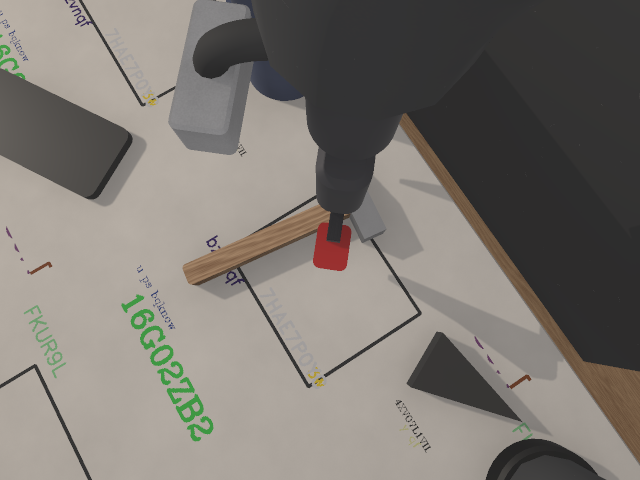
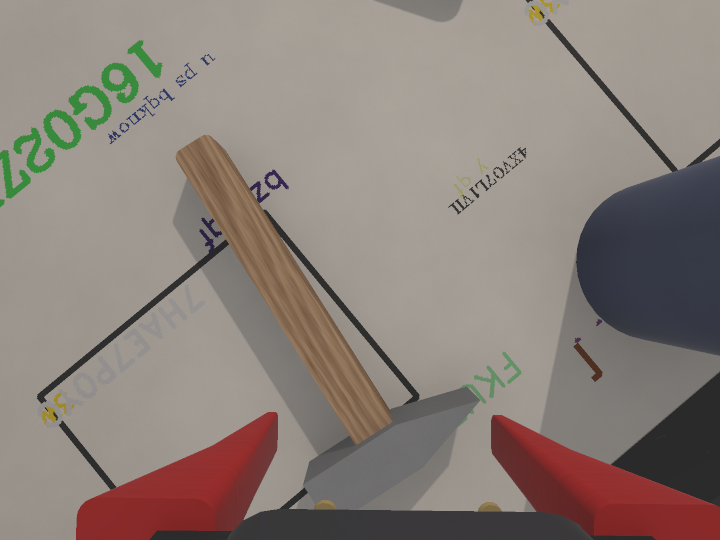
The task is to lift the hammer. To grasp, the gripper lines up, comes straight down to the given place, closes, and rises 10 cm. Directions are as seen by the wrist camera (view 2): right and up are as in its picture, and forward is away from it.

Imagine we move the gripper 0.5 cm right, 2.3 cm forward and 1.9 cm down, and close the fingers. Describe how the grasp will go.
It's held firmly, and lifts cleanly.
